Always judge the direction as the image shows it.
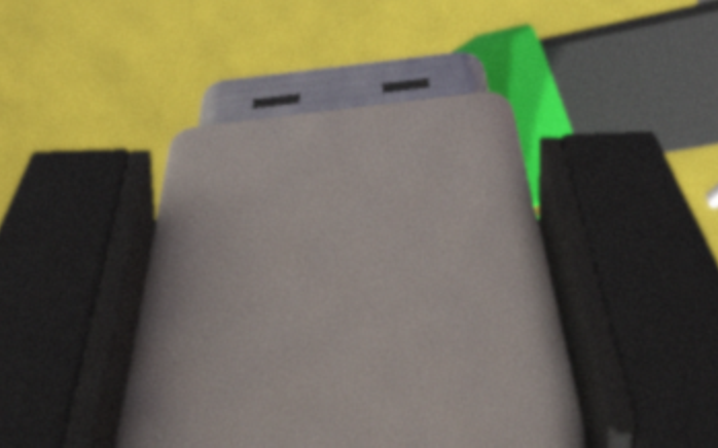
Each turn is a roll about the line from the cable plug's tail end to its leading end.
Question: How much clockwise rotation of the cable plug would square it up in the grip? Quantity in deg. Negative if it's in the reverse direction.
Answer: 6
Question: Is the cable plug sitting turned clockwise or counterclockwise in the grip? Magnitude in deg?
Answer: Counterclockwise, 6 degrees
